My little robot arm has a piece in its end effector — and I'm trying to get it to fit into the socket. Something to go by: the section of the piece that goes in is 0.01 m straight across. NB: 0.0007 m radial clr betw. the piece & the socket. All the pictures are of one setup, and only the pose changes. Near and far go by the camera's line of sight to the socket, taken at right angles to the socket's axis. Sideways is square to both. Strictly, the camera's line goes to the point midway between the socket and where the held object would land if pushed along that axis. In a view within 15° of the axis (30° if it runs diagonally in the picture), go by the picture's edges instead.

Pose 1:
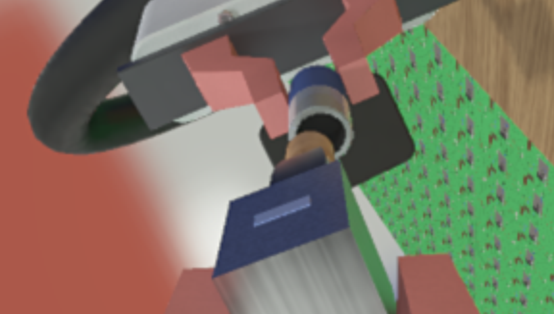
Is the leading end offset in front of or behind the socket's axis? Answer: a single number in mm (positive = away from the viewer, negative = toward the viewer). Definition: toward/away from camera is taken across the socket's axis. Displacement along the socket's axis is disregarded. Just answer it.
-0.7

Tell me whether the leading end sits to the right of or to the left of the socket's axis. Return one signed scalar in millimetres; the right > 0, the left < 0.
-2.5

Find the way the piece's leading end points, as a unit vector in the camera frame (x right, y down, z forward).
[-0.09, -0.38, 0.92]

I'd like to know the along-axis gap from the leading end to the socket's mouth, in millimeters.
7.9 mm

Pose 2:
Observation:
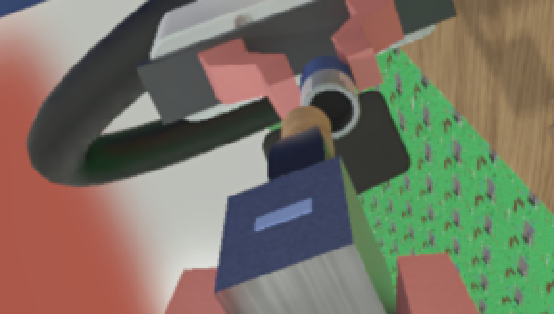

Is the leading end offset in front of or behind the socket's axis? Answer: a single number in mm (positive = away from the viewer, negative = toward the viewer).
-6.5

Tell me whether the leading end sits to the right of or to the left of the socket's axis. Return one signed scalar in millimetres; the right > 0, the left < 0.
-5.7

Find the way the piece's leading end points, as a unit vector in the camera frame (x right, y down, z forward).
[-0.11, -0.48, 0.87]

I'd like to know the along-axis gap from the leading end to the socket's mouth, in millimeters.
23.0 mm

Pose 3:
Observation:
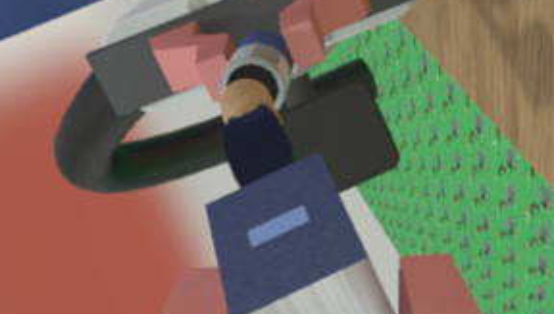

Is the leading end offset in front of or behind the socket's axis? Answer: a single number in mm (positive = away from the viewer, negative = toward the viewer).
-2.1

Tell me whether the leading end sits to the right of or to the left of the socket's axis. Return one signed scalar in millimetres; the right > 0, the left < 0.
-1.0

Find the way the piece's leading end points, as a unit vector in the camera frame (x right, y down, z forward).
[-0.32, -0.57, 0.76]

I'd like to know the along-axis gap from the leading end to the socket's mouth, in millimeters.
12.2 mm

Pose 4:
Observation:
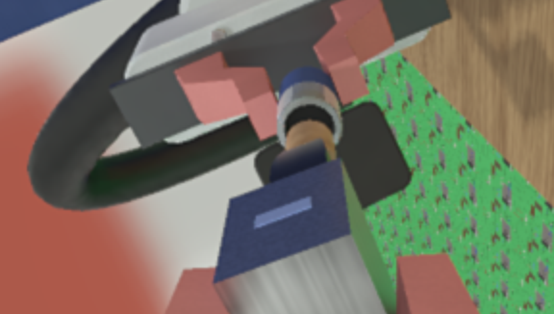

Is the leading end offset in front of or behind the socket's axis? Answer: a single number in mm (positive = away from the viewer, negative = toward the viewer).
0.0

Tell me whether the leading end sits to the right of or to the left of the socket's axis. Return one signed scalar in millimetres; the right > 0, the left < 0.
0.0

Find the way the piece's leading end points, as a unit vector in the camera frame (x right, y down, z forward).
[-0.09, -0.42, 0.90]

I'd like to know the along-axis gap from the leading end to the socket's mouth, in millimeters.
6.5 mm

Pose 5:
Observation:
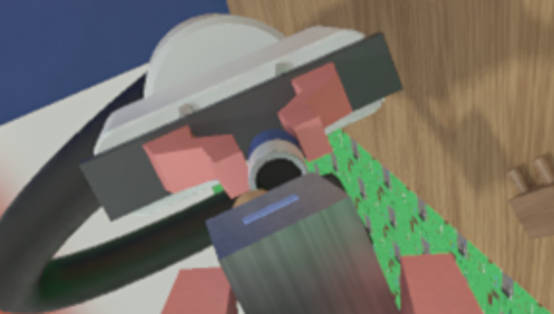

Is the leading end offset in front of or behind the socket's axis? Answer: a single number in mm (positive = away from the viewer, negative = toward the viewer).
1.7

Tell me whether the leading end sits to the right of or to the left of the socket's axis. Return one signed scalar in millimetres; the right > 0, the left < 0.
-6.0

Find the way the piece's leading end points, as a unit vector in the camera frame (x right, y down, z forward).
[-0.29, -0.14, 0.95]

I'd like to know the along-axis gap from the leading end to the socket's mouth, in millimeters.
14.0 mm

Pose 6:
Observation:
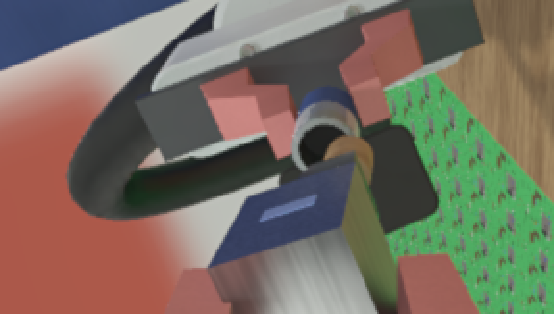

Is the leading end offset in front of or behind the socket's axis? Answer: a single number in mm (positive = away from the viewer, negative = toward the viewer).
0.7

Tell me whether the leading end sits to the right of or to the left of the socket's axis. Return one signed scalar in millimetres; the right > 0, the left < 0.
5.5

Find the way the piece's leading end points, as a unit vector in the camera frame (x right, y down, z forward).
[0.05, -0.36, 0.93]

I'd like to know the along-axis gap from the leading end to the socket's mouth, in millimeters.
0.5 mm

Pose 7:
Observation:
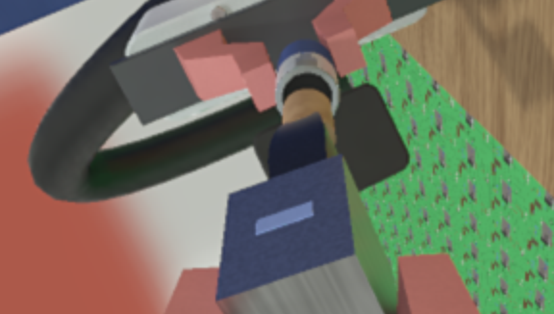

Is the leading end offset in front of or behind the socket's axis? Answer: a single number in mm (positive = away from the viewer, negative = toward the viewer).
-1.9

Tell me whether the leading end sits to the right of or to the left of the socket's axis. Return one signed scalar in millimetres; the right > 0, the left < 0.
-0.1

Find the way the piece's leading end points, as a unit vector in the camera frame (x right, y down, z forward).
[-0.10, -0.54, 0.83]

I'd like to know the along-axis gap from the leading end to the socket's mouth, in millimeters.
12.1 mm

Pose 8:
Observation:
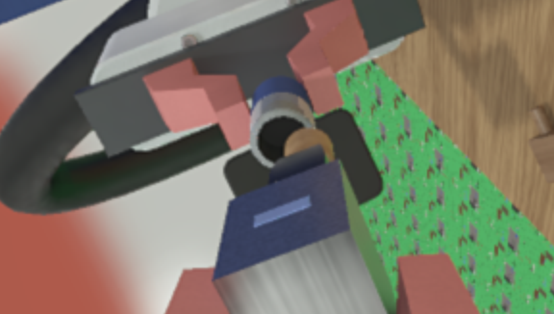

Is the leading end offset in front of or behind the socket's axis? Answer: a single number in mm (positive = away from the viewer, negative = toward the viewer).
0.6

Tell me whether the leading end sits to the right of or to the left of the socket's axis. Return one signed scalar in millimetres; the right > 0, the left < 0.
5.2

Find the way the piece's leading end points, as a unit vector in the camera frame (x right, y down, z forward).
[-0.10, -0.39, 0.91]

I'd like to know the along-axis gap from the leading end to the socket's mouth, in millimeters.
3.4 mm
